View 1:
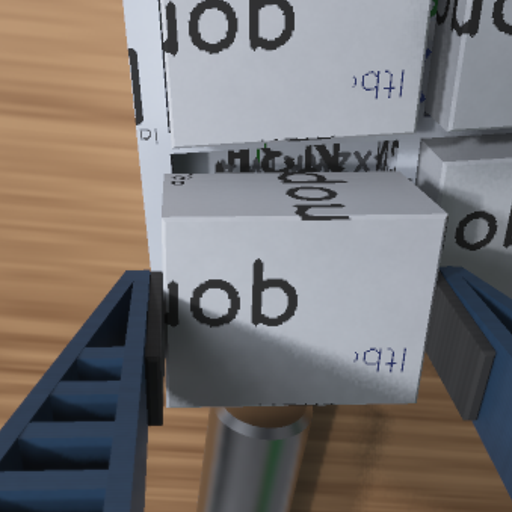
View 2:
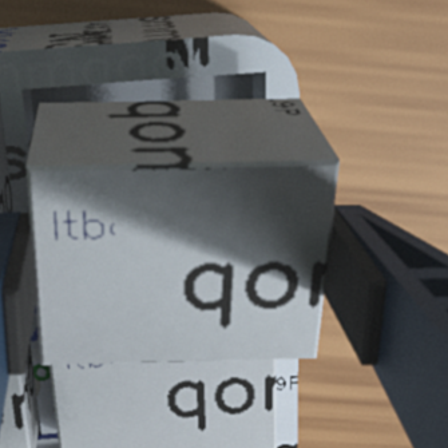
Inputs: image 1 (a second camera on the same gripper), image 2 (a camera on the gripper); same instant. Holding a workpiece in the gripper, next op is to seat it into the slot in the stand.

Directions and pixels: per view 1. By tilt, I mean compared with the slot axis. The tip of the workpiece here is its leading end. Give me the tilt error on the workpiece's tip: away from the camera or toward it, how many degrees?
Away from the camera, 6°
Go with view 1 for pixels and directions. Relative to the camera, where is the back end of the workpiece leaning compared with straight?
Toward the camera
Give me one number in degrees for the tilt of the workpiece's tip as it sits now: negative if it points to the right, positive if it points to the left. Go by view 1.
+2°
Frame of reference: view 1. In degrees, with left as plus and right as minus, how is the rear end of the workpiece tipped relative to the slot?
-2°
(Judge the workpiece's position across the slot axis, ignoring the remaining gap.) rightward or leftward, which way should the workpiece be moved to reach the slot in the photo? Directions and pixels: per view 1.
rightward
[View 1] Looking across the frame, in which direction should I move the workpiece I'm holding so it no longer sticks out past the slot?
To the right.
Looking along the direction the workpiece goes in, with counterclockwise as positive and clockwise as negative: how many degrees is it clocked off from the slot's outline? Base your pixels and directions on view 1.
-3°
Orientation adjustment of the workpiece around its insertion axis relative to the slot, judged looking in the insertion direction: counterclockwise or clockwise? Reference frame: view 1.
counterclockwise
